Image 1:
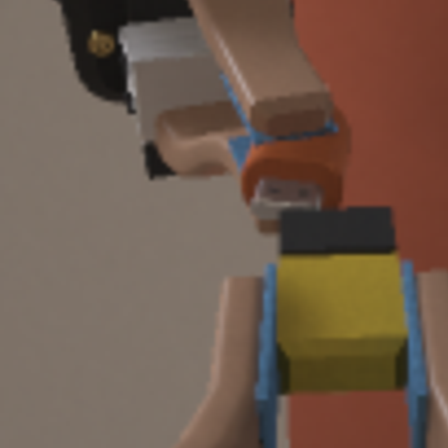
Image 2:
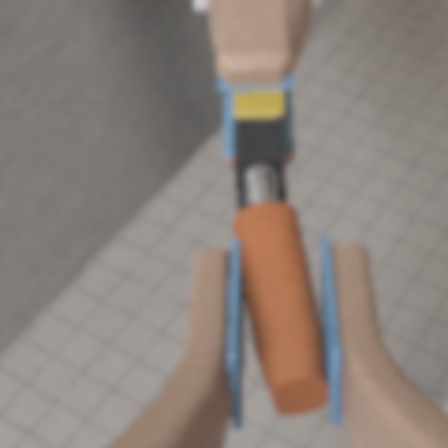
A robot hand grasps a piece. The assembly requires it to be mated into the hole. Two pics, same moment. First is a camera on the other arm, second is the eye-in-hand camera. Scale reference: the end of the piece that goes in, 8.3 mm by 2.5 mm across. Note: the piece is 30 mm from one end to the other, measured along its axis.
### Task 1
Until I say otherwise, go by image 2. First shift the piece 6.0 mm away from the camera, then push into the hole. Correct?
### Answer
No. Swing the piece's back end 8 degrees left and 6 degrees towards the camera, pivoting on its tip. Roll it 6 degrees clockwise, as seen from its back end. Then make that move, and slide it straight in.
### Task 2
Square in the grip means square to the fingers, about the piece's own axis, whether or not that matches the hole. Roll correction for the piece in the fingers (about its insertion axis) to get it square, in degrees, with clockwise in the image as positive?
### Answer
6°
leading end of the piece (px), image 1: (284, 212)
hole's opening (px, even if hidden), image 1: (336, 233)
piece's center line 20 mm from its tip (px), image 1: (302, 148)
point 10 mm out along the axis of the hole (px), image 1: (333, 186)
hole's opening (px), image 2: (261, 190)
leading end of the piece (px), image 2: (258, 184)
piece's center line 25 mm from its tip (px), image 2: (292, 357)
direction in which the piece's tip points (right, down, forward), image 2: [-0.19, -0.77, 0.61]
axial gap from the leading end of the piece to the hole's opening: 4.3 mm
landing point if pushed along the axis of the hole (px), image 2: (258, 160)
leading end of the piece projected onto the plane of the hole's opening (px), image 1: (284, 233)
